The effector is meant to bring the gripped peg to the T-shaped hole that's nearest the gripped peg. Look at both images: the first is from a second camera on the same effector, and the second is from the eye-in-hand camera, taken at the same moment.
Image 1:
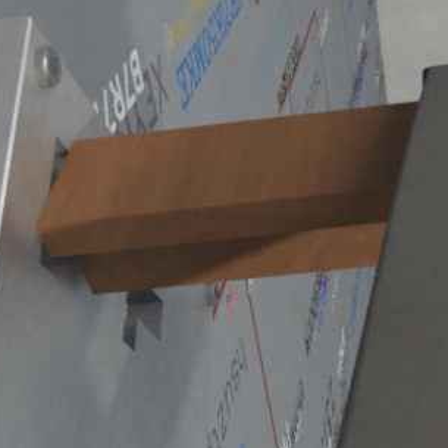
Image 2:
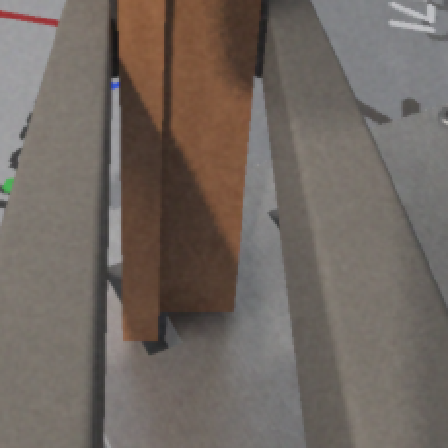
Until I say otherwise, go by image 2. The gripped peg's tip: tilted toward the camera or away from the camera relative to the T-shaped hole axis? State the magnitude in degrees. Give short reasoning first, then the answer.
If it were straight, the gripped peg would be seen about 38° from end-on
It's seen about 37° from end-on
Its rear end leans 38 - 37 = 1° toward the camera, so its tip points away from the camera
Answer: 1° away

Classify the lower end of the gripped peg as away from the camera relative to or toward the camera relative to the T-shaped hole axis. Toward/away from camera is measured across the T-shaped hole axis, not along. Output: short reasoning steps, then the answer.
Image 2: tip at (177, 293), T-shaped hole at (175, 292)
Image 1: tip at (78, 231), T-shaped hole at (73, 225)
Let g be the gap along the axis, d the offset away from image 2's camera, and s the offset to the right in image 2
s ≈ 0.5 mm
In image 2 it looks -0.2 mm out along the axis: 0.62 g + 0.78 d = -0.2
In image 1 it looks 0.6 mm out along the axis: 0.93 g + 0.3 d + 0.19 s = 0.6
Solving: g = 0.8 mm, d = -0.9 mm
Answer: toward

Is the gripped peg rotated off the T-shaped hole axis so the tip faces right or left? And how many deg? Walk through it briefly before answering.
Tip at (177, 293)
50 mm back along its center line: (185, 90)
If it were straight, that would be at (200, 88)
The difference has a component of 15.0 px left
At about 6.45 px/mm, that's 15.0 / 6.45 = 2.3 mm
Its rear end leans asin(2.3 / 50) = 3° that way, so its tip points right
Answer: 3° right

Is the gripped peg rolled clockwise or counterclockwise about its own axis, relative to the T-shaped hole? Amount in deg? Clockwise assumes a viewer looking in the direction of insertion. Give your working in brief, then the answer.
Across its tip, its midline runs from (122, 293) to (232, 293)
Matched to the T-shaped hole, that would run from (127, 313) to (225, 274)
So it's rolled about 25° clockwise
Answer: 25° clockwise

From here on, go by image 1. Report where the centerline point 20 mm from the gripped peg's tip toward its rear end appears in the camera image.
(204, 217)

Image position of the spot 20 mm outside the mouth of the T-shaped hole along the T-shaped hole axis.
(201, 215)

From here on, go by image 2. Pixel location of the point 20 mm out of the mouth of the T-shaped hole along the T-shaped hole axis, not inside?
(183, 218)

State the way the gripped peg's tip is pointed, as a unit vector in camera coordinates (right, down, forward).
[0.00, 0.80, 0.59]

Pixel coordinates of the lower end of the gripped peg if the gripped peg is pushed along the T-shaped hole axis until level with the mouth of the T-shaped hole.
(177, 296)

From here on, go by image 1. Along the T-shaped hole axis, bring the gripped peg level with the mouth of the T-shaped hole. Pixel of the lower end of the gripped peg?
(73, 231)
